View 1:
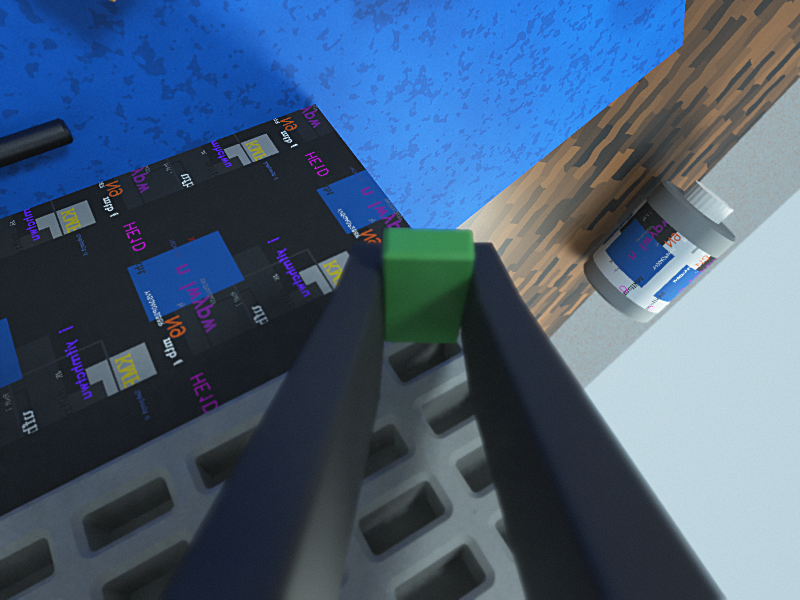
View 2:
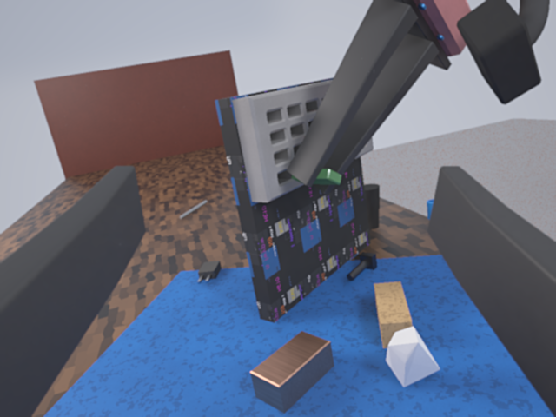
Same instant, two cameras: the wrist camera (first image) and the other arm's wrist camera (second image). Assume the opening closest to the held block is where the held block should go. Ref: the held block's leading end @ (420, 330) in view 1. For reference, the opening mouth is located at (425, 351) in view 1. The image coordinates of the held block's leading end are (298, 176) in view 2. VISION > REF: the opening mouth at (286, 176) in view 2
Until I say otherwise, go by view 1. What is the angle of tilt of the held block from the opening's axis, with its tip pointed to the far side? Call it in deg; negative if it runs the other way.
0

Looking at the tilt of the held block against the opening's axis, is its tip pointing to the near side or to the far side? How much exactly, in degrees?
0 degrees
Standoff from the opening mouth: 9.6 mm
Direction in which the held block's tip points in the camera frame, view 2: [-0.76, -0.05, 0.65]
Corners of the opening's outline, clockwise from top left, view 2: (278, 174), (292, 168), (293, 178), (279, 184)
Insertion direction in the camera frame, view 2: [-0.77, -0.05, 0.63]
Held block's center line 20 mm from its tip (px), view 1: (425, 276)
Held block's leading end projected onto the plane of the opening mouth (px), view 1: (419, 352)
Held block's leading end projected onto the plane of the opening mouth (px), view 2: (287, 176)

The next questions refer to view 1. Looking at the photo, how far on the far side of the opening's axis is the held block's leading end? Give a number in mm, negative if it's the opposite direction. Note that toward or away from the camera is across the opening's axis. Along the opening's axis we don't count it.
-0.2
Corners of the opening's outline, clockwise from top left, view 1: (385, 354), (446, 323), (464, 348), (402, 381)
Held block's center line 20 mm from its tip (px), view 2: (321, 176)

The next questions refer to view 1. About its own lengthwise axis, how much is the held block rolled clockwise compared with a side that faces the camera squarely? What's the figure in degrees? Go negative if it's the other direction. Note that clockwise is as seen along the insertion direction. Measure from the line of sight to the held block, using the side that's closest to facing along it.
-5

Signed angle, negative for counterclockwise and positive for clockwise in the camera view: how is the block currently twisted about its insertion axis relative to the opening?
31°
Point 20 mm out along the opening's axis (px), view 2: (309, 176)

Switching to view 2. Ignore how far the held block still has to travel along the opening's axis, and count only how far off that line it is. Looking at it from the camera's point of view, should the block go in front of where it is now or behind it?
front

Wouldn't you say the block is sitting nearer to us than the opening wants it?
No
